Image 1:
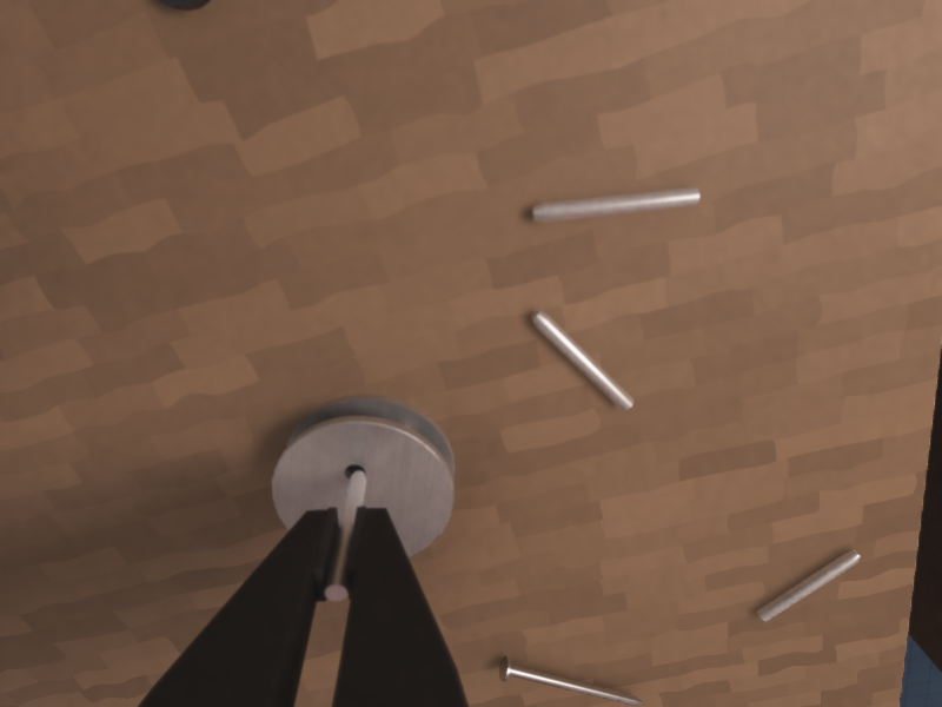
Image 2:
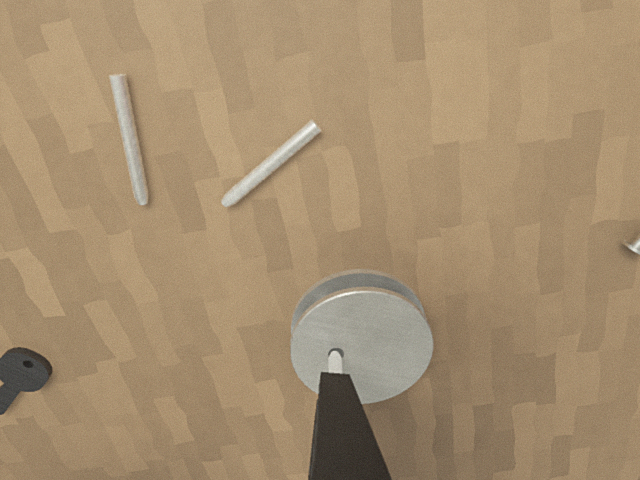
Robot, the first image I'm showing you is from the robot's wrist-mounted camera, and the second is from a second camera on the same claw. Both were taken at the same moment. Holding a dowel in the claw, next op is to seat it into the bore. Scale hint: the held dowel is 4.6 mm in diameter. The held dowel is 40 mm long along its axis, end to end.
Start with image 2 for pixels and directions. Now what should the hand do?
Tilt the dowel's rear end 3 degrees further from the camera, pivoting on its leading end. Shift the dowel 1 mm to the right and 2 mm further from the camera. Then guide it straight in.
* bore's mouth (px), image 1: (355, 473)
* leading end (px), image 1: (358, 475)
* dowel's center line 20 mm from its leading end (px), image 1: (349, 525)
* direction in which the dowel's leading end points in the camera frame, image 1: [-0.08, -0.40, 0.91]
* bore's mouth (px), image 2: (336, 354)
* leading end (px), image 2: (334, 354)
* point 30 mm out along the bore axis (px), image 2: (341, 420)
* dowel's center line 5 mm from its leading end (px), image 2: (335, 363)
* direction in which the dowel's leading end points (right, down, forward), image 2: [0.00, -0.40, 0.92]
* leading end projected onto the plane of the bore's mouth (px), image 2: (334, 350)
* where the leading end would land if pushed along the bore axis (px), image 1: (360, 470)

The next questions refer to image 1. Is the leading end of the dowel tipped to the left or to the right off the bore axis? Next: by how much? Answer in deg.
3 degrees left

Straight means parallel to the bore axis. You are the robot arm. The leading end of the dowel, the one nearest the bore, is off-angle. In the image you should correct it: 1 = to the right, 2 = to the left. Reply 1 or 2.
1
